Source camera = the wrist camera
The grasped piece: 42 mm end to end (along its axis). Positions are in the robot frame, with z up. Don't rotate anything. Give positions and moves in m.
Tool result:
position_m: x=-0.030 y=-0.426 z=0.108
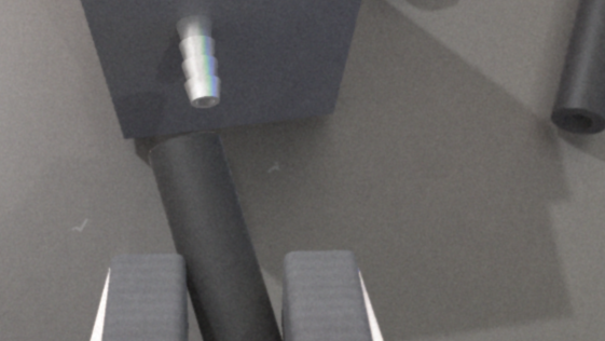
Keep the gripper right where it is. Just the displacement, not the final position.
x=0.000 y=0.000 z=0.000
